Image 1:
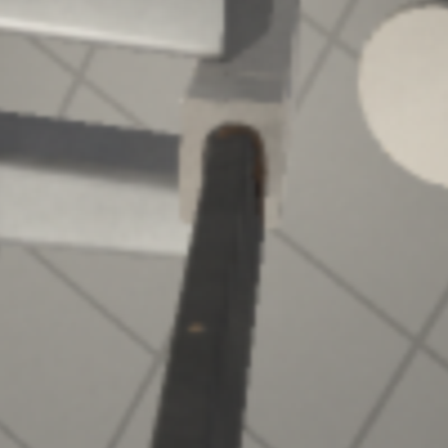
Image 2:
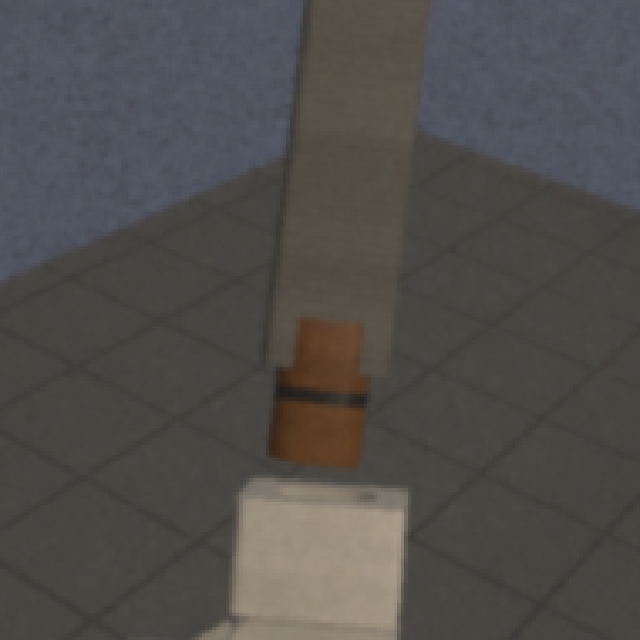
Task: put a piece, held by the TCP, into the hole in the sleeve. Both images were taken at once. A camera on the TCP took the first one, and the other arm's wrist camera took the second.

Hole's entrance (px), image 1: (230, 163)
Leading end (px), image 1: (240, 159)
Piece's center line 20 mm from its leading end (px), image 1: (224, 271)
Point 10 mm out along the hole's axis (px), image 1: (221, 209)
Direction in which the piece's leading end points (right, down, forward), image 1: [0.06, -0.16, 0.99]
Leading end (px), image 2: (313, 461)
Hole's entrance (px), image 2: (325, 493)
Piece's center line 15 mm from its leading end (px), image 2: (342, 214)
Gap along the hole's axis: 2 mm
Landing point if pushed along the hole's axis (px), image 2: (311, 489)
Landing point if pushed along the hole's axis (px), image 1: (242, 151)

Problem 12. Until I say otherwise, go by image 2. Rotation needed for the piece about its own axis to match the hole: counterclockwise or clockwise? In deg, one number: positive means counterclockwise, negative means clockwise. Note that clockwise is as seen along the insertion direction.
-8.5

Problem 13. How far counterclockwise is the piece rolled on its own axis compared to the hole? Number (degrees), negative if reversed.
8.5

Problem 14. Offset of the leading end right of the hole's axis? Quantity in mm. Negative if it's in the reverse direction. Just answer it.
-1

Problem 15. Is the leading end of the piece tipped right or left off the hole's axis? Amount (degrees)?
2.5° left

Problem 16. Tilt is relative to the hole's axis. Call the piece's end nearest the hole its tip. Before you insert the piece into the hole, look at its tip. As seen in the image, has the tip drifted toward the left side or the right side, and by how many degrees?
The left side, 2.5 degrees

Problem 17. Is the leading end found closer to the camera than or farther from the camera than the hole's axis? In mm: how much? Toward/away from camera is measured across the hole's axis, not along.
1 mm farther

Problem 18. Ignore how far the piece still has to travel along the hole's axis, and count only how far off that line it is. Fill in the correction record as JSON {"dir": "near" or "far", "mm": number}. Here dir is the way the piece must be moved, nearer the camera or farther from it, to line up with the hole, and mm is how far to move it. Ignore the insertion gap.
{"dir": "near", "mm": 1}

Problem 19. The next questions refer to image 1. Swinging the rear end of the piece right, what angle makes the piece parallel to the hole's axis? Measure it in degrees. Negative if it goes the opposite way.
-1.1

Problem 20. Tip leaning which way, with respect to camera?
Toward the camera.

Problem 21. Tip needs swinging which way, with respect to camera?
Away from the camera.
